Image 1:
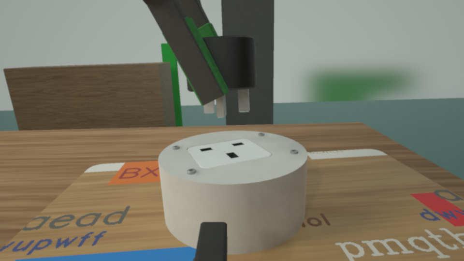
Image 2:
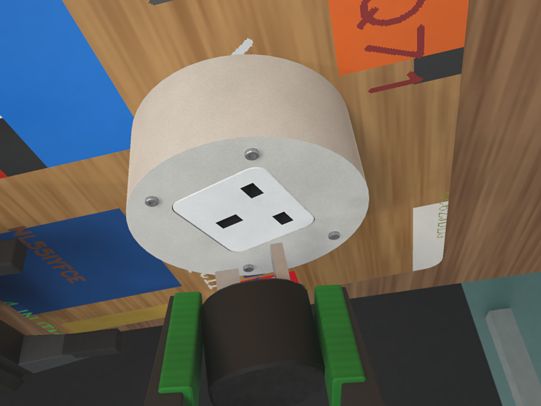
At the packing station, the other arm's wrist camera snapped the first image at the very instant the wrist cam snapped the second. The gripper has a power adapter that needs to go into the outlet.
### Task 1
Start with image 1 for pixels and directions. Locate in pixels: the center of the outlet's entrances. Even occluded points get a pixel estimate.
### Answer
(227, 151)
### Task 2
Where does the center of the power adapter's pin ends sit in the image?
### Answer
(224, 114)
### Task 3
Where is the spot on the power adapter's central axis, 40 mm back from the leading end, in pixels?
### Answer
(219, 44)
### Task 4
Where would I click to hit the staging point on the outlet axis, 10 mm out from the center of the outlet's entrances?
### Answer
(227, 135)
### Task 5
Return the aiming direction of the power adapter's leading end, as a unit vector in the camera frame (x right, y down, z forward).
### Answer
[0.06, 0.98, 0.20]
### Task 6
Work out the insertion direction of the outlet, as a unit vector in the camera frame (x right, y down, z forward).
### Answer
[0.03, 0.96, 0.27]
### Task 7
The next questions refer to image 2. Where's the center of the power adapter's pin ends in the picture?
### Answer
(248, 268)
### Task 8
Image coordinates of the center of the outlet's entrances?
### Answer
(246, 214)
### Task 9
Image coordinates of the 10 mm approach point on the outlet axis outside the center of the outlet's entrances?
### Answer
(248, 237)
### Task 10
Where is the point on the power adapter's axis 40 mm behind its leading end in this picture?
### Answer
(267, 383)
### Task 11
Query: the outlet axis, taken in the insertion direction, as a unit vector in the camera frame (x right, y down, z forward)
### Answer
[-0.10, -0.81, 0.58]
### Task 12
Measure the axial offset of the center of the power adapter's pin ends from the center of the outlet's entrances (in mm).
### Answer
23.4 mm
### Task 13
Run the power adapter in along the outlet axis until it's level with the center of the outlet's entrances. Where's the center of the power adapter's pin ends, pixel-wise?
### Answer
(243, 213)
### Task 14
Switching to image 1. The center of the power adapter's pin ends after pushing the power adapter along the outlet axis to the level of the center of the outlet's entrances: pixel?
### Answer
(225, 151)
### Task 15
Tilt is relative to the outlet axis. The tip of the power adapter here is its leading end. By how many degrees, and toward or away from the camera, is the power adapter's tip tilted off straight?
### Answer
4.1 degrees, toward the camera.
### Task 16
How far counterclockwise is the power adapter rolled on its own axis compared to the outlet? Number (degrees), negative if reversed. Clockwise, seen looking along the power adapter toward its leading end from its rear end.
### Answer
-30.4
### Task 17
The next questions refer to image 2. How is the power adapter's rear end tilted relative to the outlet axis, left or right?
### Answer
right
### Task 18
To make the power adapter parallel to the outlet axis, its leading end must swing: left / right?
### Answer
right
